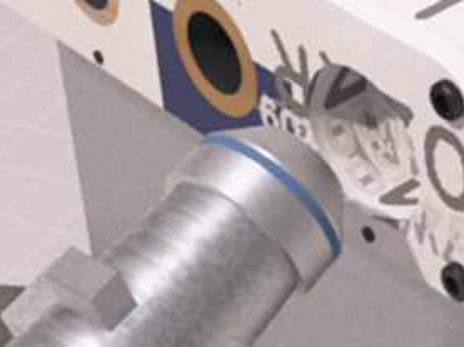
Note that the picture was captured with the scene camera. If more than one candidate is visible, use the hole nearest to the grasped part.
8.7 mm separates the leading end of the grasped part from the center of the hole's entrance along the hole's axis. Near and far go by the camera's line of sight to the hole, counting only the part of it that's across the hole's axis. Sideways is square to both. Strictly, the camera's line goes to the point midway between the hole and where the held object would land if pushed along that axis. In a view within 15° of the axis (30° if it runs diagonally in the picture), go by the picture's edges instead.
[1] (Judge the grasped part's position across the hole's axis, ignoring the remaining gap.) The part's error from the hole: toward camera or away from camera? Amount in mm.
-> Toward camera, 1 mm.
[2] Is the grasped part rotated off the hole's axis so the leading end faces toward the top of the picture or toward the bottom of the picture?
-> up
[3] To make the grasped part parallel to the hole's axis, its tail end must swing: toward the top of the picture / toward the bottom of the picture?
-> up
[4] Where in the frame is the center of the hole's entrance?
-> (362, 143)
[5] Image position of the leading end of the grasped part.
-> (300, 164)
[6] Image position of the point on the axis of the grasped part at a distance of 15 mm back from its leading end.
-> (210, 265)
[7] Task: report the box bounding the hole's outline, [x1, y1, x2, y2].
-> [307, 63, 420, 222]
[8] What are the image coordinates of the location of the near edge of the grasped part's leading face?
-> (320, 155)
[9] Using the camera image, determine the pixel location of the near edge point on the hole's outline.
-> (402, 121)
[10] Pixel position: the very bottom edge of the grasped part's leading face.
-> (339, 202)
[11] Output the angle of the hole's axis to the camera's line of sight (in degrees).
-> 60
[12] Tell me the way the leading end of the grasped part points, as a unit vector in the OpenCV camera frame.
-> [0.56, -0.62, 0.55]
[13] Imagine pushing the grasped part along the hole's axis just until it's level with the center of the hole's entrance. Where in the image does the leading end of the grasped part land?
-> (361, 131)
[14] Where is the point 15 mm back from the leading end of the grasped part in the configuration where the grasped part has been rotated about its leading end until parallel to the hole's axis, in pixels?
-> (188, 226)
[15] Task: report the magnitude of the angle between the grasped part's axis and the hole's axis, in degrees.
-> 19
